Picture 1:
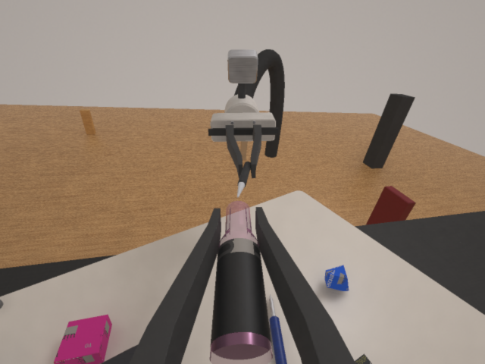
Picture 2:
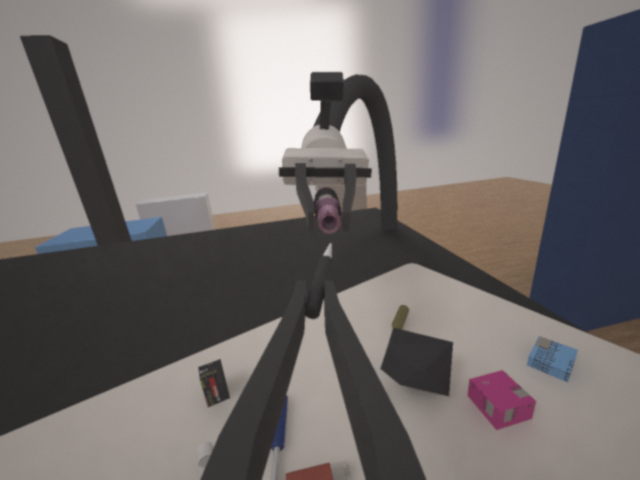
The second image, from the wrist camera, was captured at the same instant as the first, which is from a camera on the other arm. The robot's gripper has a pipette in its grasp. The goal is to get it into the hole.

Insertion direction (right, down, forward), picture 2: [-0.01, -0.34, 0.94]
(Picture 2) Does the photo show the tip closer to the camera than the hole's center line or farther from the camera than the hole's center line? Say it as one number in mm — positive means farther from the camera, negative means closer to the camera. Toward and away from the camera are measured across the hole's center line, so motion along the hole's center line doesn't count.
7.5
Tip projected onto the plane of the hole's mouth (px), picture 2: [329, 232]
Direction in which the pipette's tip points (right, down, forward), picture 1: [-0.14, 0.44, -0.89]
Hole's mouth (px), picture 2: [329, 222]
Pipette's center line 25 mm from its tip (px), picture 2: [325, 261]
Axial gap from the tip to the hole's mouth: 27.0 mm
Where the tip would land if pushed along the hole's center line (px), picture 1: [238, 218]
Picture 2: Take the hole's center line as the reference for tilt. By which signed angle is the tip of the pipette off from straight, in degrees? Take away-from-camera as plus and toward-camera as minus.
-5°
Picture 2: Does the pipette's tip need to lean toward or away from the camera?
It needs to lean away from the camera.
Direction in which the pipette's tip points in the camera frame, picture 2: [0.16, -0.44, 0.89]
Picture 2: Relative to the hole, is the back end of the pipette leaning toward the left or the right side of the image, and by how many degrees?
Toward the left side, 10 degrees
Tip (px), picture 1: [237, 197]
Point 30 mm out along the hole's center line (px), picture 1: [237, 187]
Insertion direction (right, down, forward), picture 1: [0.03, 0.53, -0.84]
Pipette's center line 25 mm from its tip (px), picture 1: [241, 184]
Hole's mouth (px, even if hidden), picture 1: [238, 210]
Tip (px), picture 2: [330, 244]
